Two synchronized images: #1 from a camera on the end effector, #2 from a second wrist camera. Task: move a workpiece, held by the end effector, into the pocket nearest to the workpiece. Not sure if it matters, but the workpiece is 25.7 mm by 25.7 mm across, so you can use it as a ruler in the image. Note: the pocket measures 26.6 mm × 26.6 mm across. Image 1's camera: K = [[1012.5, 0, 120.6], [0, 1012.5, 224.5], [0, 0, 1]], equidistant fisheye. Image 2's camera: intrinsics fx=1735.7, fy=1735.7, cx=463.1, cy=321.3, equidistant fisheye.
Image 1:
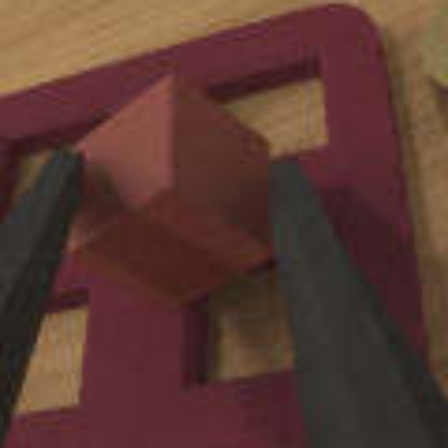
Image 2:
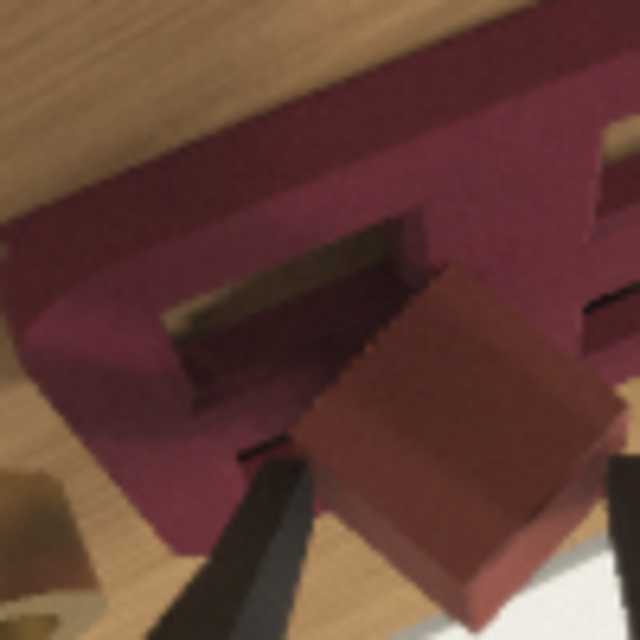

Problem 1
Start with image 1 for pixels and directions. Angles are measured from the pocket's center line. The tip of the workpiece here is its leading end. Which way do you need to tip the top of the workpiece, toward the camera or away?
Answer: toward
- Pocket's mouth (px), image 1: x=264, y=302
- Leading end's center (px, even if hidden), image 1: x=222, y=228
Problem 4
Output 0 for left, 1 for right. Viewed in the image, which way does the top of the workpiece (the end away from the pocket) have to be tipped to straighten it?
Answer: 1
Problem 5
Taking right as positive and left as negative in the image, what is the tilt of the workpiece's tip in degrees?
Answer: 22.7°
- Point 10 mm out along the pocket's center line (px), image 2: x=334, y=400
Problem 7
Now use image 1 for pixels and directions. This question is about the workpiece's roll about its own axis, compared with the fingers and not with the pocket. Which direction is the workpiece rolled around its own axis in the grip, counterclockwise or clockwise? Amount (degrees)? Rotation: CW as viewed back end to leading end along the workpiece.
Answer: Counterclockwise, 2.1 deg
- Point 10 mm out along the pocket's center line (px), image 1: x=245, y=269
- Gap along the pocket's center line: 5.5 mm
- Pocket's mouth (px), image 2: x=297, y=317
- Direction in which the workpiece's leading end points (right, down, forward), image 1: [0.75, 0.44, 0.50]
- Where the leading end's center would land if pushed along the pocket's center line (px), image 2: x=359, y=340
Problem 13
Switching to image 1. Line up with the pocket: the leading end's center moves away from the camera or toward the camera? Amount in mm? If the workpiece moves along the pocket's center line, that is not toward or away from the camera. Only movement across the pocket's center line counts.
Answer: Toward, 15.3 mm
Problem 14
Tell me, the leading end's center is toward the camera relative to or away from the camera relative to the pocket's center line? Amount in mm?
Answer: Away, 15.3 mm
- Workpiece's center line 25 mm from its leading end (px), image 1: x=120, y=163
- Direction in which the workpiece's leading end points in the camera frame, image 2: [-0.74, -0.61, 0.27]
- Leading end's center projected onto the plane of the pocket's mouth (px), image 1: x=232, y=246
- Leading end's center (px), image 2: x=378, y=383
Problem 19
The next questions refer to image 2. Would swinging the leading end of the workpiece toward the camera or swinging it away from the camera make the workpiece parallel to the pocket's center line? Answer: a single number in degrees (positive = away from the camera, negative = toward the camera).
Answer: -0.5
